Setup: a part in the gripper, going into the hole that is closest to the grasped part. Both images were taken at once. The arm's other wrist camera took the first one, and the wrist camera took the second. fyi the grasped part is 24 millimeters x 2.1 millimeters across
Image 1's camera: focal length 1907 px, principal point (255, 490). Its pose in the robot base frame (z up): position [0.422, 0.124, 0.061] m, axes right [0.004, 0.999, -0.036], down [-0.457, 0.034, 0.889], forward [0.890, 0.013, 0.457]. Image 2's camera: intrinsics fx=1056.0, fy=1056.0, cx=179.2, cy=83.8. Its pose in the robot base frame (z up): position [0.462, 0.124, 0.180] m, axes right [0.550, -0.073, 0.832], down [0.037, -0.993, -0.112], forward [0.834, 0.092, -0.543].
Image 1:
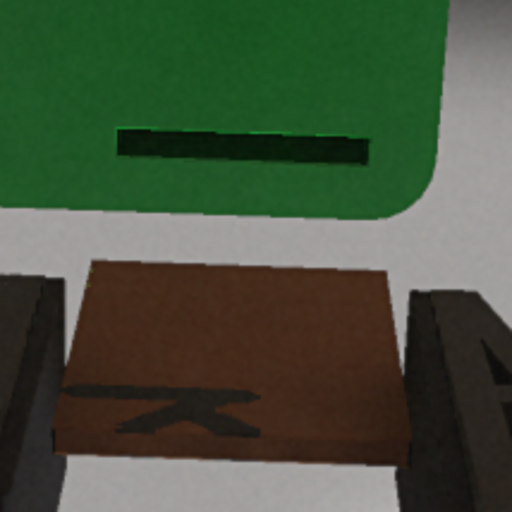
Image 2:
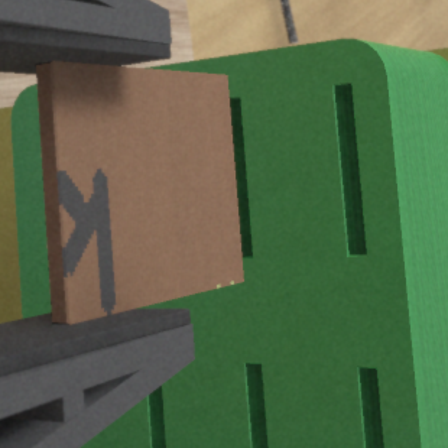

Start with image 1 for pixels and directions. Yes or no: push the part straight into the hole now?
Yes. It's lined up and straight, so slide it straight in.
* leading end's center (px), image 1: (238, 276)
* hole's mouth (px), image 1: (242, 147)
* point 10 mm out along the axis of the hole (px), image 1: (241, 179)
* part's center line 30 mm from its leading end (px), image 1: (232, 435)
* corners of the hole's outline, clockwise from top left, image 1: (116, 129), (369, 138), (367, 165), (116, 156)
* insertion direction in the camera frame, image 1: [0.00, -0.46, 0.89]
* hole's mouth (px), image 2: (349, 169)
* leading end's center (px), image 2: (228, 177)
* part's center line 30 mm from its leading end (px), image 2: (65, 190)
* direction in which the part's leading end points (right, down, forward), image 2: [0.55, 0.03, 0.84]
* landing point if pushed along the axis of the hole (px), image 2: (351, 169)
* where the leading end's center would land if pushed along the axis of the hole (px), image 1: (243, 150)
